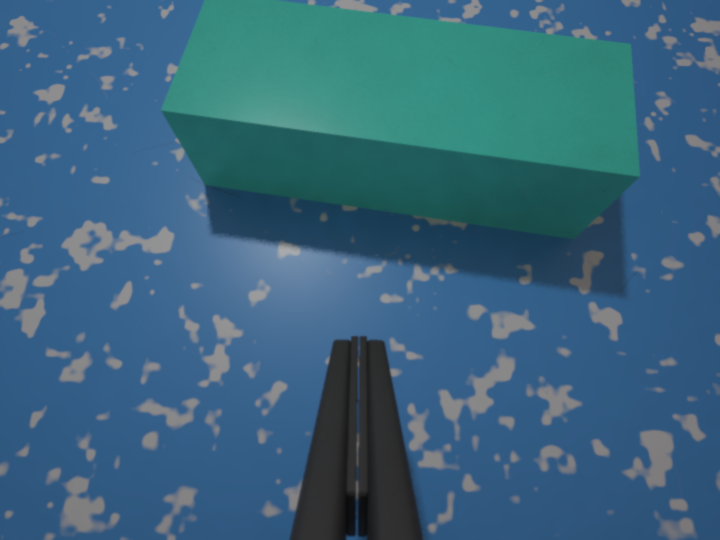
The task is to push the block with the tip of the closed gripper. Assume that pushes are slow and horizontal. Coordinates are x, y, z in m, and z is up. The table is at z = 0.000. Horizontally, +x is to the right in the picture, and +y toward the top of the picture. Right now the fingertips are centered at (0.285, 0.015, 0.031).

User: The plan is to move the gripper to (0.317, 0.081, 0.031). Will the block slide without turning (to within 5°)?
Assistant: No.
